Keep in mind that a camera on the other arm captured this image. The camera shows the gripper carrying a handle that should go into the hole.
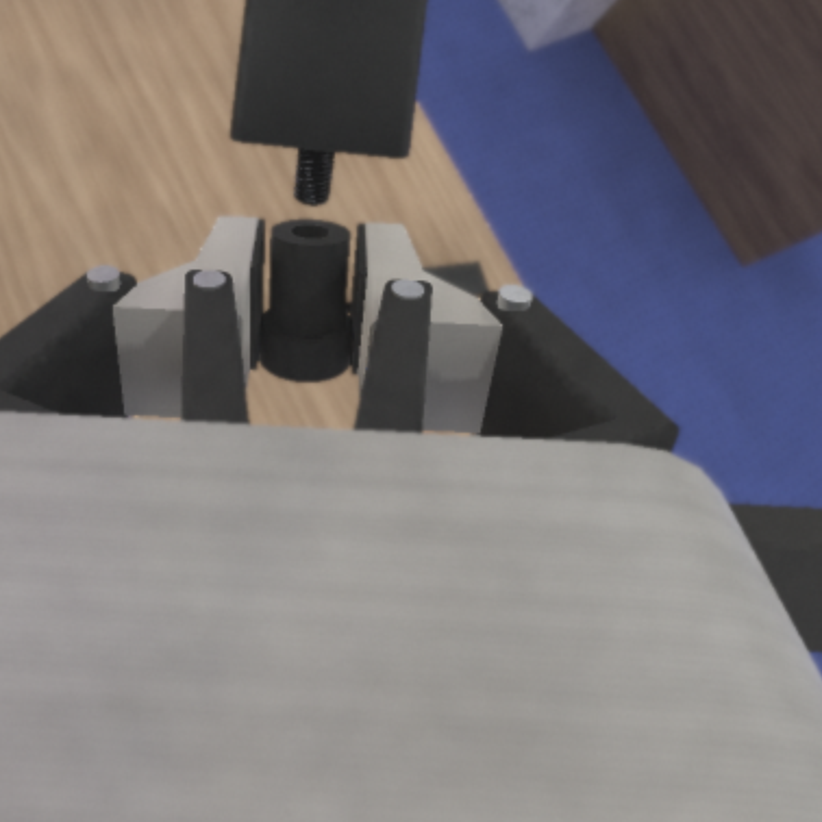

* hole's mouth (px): [310, 231]
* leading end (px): [311, 197]
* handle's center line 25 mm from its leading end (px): [329, 44]
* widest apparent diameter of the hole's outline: 39 px
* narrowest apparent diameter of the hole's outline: 13 px
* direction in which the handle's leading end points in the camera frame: [-0.09, 0.79, 0.61]
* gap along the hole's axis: 5.8 mm
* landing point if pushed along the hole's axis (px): [309, 231]
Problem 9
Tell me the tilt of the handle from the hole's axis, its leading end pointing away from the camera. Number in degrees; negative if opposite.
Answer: 14
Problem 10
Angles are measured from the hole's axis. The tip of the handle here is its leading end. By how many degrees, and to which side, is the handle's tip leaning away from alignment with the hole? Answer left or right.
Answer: 3 degrees, left
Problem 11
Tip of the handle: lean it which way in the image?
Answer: Right
